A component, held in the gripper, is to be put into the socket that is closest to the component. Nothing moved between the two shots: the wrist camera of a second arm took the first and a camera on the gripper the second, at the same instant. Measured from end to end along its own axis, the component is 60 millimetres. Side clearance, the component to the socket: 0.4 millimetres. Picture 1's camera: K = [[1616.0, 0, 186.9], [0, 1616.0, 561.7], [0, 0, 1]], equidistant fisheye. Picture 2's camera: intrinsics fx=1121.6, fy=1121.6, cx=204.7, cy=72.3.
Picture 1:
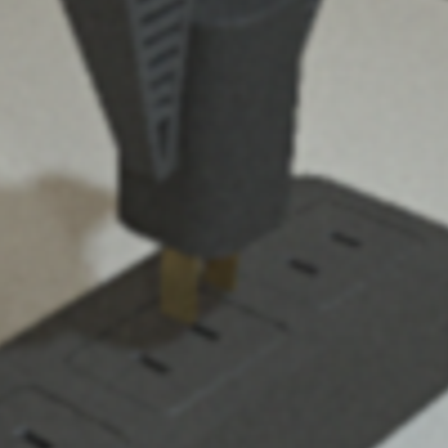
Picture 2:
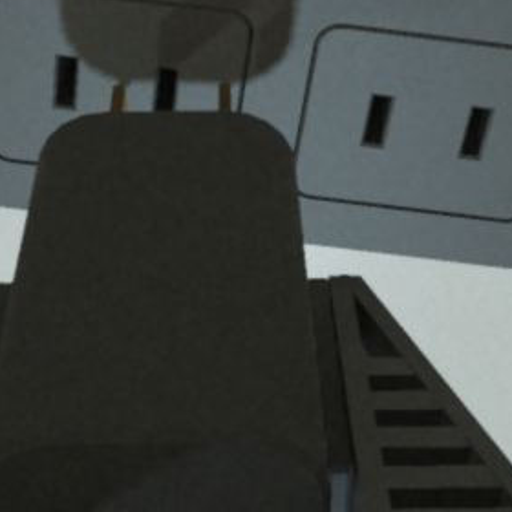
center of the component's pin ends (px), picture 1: (199, 301)
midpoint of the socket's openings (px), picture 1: (177, 345)
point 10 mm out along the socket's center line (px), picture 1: (174, 297)
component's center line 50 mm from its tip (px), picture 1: (213, 40)
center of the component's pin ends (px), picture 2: (172, 104)
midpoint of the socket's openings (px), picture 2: (115, 89)
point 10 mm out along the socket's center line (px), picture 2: (106, 129)
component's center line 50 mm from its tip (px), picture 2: (157, 435)
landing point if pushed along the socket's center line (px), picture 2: (175, 86)
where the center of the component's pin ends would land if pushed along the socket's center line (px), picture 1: (200, 323)
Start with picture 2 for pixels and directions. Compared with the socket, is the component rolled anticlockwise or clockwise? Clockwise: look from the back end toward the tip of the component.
anticlockwise
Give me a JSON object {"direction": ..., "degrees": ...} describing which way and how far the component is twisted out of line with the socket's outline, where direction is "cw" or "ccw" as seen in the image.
{"direction": "ccw", "degrees": 8}
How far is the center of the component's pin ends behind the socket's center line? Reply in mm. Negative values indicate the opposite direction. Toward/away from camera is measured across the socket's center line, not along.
-2.0
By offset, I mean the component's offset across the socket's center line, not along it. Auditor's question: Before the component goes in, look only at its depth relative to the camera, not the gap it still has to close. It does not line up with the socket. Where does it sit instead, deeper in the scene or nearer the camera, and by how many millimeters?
Nearer the camera, 2.0 mm
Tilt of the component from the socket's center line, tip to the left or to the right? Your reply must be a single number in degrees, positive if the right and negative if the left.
-3
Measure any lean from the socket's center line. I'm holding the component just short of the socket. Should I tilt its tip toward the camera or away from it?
Away from the camera.
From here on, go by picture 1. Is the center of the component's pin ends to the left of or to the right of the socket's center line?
right
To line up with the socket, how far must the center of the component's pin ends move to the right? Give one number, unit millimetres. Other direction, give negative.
-4.1
